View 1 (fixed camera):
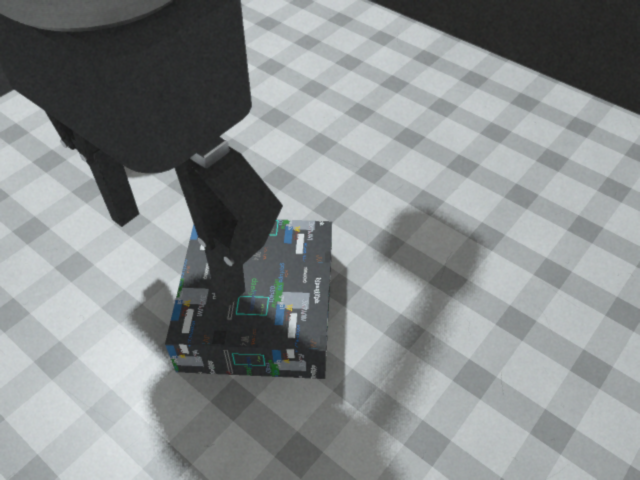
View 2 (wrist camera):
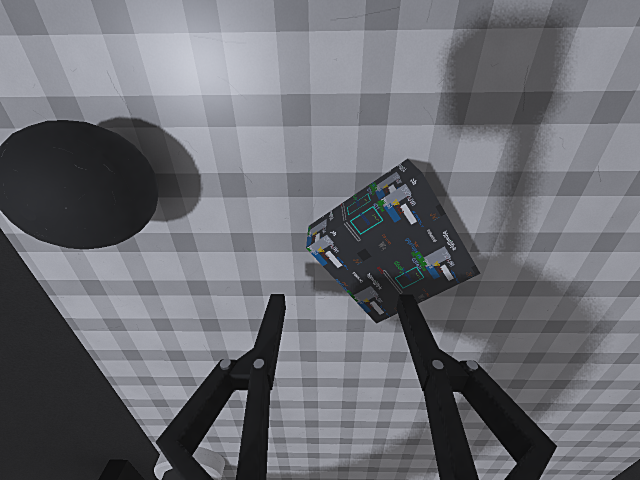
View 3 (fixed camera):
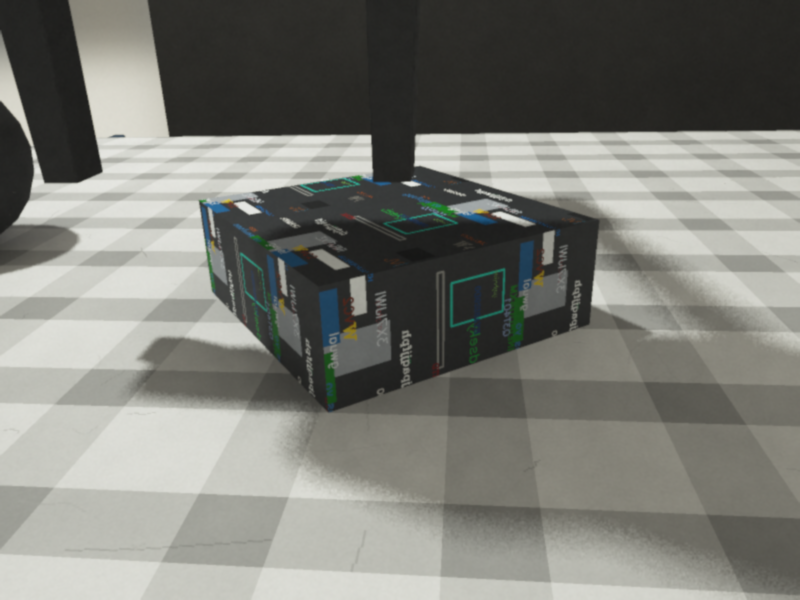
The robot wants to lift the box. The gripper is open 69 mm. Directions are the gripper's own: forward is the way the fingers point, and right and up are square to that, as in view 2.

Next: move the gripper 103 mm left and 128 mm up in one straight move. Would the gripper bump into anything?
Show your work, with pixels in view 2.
Path of the gripper's tip: (341, 301) to (77, 50)
Height above the table: 42 mm to 42 mm
After 97 mm, a finger hits the ball at (130, 191).
Answer: Yes

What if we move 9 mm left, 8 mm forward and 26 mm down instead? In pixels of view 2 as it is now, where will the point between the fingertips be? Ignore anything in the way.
(327, 322)
